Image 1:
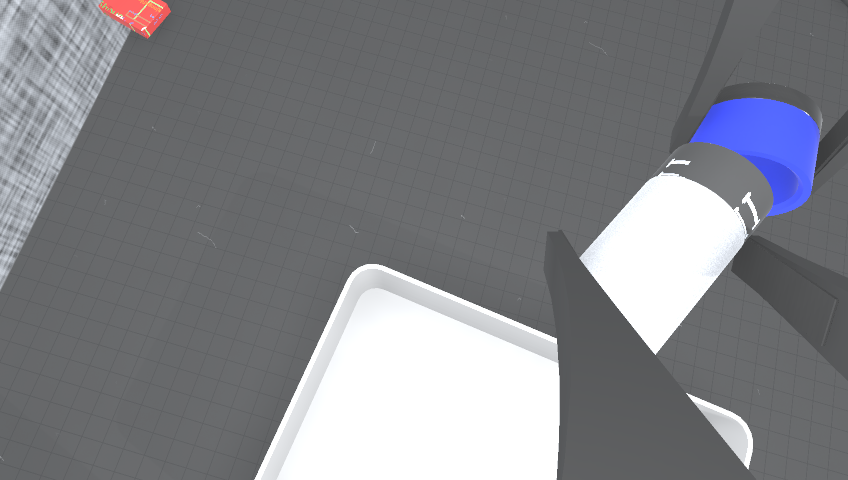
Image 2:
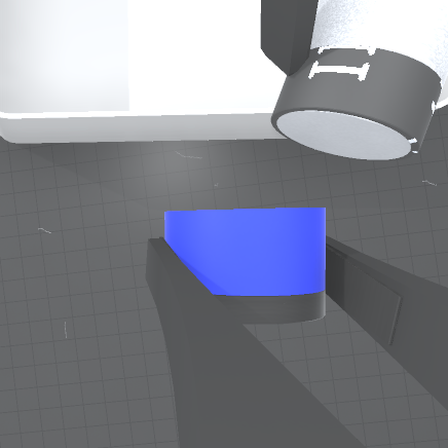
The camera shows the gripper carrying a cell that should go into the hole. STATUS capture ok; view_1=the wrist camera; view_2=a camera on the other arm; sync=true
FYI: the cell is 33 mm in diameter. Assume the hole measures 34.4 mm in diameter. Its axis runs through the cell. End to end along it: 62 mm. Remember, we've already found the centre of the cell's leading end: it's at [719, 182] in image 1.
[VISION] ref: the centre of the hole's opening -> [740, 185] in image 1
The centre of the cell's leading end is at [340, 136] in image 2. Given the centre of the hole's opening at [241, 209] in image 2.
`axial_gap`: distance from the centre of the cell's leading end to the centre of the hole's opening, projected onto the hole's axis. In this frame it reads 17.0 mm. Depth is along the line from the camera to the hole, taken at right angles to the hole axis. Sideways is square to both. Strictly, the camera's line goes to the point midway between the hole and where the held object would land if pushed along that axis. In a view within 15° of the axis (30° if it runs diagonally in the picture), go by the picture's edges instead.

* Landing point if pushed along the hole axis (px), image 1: [729, 138]

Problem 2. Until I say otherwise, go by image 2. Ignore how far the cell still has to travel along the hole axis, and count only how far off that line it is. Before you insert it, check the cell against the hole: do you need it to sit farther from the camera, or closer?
Farther

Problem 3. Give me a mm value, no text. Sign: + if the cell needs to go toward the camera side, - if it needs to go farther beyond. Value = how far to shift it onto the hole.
-13.9
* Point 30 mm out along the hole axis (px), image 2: [240, 102]
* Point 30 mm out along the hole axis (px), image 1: [724, 260]
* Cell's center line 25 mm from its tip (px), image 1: [672, 237]
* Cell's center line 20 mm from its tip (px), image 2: [368, 59]

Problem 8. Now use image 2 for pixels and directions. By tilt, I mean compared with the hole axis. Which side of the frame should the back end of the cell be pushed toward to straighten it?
Left

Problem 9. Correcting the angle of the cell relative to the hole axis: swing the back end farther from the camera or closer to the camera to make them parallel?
Closer

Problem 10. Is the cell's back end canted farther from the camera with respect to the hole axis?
Yes
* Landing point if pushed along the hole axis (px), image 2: [339, 206]
